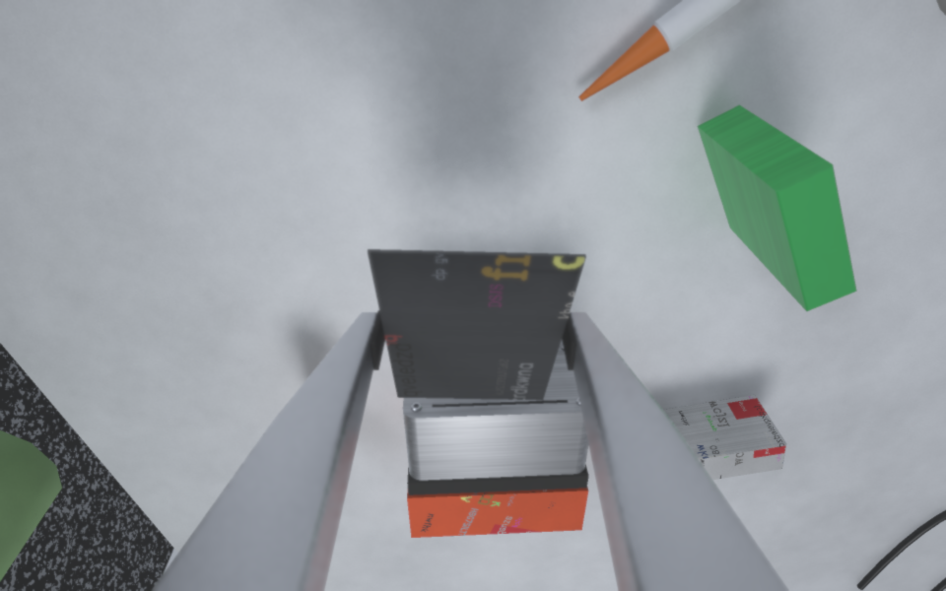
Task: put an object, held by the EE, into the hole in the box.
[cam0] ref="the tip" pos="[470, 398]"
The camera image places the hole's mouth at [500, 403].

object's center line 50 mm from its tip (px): [473, 328]
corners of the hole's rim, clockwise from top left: [433, 404], [565, 399], [566, 402], [433, 407]
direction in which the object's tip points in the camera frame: [-0.03, 0.56, 0.83]
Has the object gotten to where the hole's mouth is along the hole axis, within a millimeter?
no
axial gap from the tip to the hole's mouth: 14.5 mm
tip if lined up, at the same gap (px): [501, 376]
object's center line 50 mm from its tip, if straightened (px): [469, 284]
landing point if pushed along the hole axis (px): [470, 425]
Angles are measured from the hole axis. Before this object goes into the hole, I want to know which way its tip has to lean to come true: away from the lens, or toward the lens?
Toward the lens
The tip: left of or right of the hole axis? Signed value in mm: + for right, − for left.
-11.5
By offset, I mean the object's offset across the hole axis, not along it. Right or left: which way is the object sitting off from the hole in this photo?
left
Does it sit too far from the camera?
No.
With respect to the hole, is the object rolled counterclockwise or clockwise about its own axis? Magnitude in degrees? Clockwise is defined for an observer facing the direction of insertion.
clockwise, 3 deg
